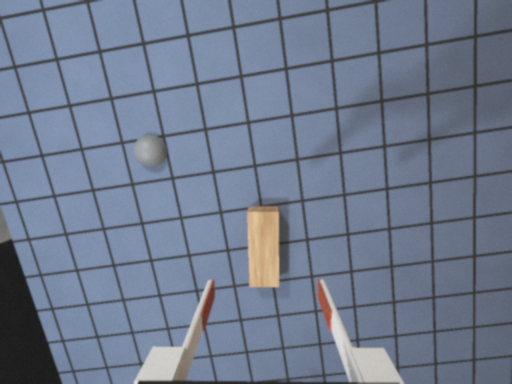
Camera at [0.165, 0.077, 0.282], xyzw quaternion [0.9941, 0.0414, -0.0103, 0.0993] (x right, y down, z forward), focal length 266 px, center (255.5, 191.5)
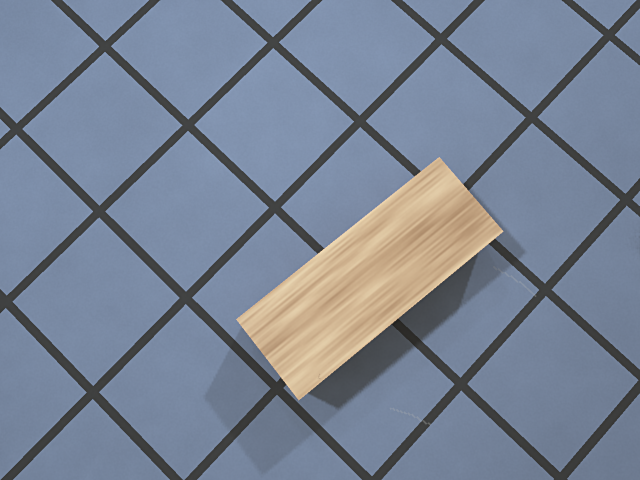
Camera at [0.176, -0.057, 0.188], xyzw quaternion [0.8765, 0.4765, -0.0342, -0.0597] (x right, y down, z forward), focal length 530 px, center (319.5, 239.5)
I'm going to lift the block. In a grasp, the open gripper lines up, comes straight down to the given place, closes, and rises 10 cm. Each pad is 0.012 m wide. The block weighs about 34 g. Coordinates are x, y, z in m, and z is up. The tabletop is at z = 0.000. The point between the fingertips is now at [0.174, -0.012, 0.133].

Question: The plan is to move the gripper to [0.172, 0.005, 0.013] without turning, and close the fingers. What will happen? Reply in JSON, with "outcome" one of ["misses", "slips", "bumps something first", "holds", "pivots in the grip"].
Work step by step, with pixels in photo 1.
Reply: Open fingertips: [235, 209] and [295, 209]
Their height above the table: 0.013 m
Way in: clear.
The fingers overlap it by 0.009 m from their tips.
Width at the pads: 0.030 m
Once gripped, the pads press on it head-on.
Weight: about 34 g
Center of mass: [263, 246], 0.040 m horizontally from the middle of where it's gripped
The pads can hold that.
Answer: {"outcome": "holds"}
